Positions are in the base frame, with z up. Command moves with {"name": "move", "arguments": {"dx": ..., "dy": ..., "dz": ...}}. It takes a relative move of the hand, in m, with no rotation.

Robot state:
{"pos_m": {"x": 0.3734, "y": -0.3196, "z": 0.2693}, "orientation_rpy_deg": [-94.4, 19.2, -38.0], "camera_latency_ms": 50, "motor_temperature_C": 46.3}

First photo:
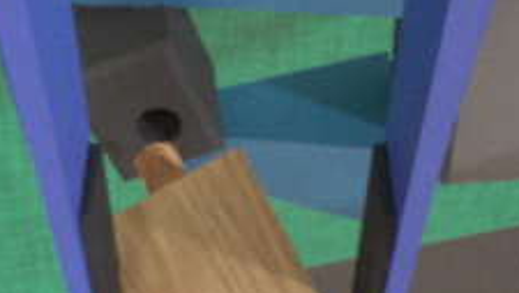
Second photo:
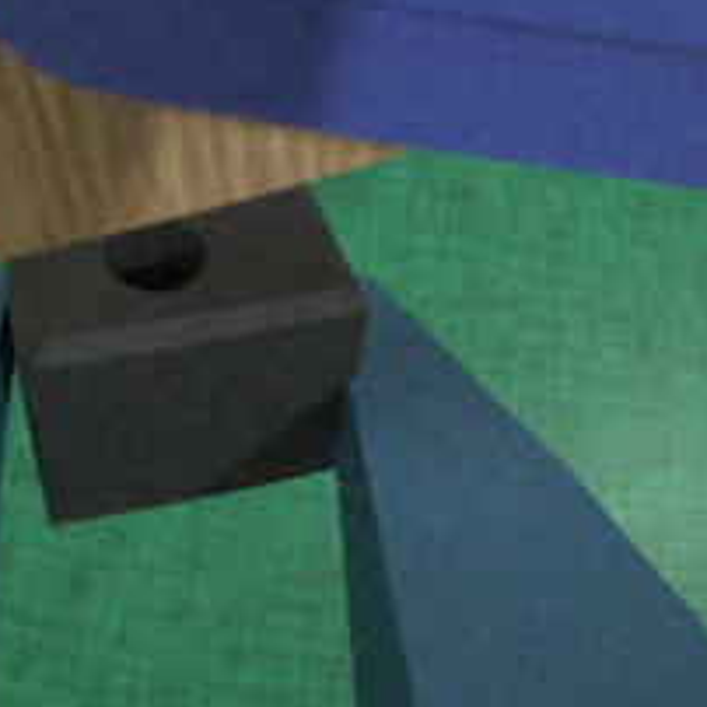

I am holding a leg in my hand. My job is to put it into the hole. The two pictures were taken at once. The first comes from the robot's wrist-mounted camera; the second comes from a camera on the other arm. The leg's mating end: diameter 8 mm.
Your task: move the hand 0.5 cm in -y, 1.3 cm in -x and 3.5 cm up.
{"name": "move", "arguments": {"dx": -0.0130, "dy": -0.0050, "dz": 0.0350}}
